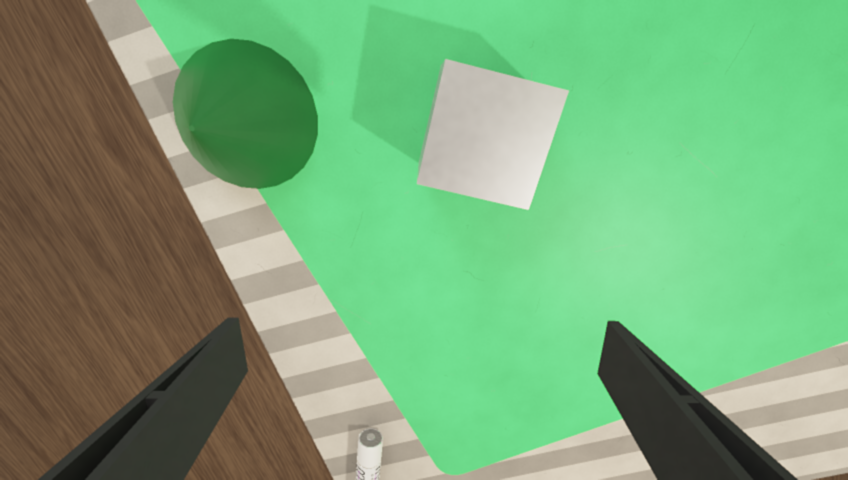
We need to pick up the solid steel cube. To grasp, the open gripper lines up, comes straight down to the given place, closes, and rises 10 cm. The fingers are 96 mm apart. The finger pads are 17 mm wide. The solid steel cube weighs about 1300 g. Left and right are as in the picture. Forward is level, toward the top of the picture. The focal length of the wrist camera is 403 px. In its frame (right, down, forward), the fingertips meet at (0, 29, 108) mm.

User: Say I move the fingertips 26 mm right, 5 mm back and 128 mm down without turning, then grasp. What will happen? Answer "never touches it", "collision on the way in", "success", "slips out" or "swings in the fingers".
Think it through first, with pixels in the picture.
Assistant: Open fingertips: (386, 216) and (555, 218)
Their height above the table: 20 mm
Way in: clear.
Between the pads: nothing. They close 7 mm to the side of it.
Answer: never touches it

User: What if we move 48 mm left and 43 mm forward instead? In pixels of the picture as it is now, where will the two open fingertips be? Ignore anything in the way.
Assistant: (7, 188) and (424, 192)

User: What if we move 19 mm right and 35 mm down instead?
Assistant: (339, 284) and (614, 286)
